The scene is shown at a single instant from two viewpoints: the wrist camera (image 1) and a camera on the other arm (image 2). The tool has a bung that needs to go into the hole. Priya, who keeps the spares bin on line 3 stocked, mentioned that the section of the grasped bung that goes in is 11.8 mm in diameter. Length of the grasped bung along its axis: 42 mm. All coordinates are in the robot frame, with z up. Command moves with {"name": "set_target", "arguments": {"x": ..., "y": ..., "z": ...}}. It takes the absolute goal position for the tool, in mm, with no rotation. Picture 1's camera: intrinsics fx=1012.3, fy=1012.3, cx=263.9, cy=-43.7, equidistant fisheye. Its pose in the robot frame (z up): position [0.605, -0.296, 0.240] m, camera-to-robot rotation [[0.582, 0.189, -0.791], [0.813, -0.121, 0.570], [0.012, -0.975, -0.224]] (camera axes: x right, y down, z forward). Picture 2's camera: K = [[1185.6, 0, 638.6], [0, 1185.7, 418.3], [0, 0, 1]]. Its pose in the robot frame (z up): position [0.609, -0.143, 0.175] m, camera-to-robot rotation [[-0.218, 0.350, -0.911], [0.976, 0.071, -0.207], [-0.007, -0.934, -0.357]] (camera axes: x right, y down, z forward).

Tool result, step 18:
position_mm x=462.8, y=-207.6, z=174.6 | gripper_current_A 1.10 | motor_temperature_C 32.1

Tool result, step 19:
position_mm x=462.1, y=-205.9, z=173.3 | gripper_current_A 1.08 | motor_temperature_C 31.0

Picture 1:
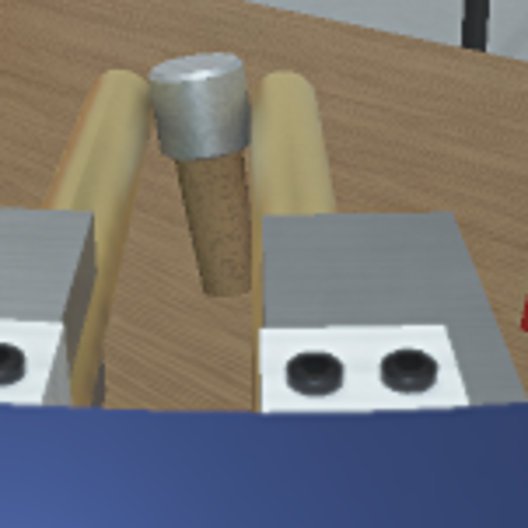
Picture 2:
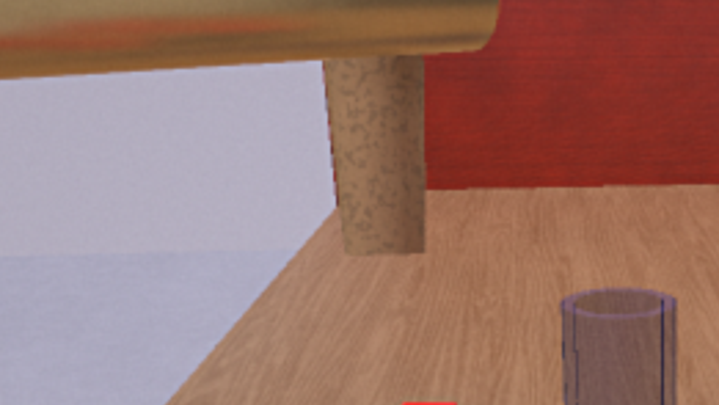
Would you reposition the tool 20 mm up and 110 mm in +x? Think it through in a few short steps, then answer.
Now at x=462.1, y=-205.9, z=173.3
Move by x=110.0, y=0.0, z=20.0
x: 462.1 + 110.0 = 572.1
y: -205.9 + 0.0 = -205.9
z: 173.3 + 20.0 = 193.3
Answer: {"name": "set_target", "arguments": {"x": 572.1, "y": -205.9, "z": 193.3}}
